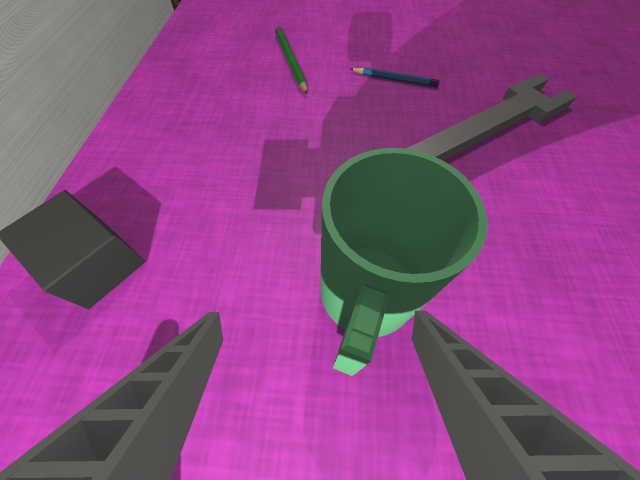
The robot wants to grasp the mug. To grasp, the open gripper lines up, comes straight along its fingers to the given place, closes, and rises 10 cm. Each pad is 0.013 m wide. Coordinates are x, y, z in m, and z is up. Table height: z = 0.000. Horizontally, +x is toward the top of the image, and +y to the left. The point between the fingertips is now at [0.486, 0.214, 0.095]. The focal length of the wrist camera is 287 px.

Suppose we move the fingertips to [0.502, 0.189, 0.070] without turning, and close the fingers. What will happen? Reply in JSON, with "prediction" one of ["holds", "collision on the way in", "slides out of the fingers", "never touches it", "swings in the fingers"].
{"prediction": "holds"}
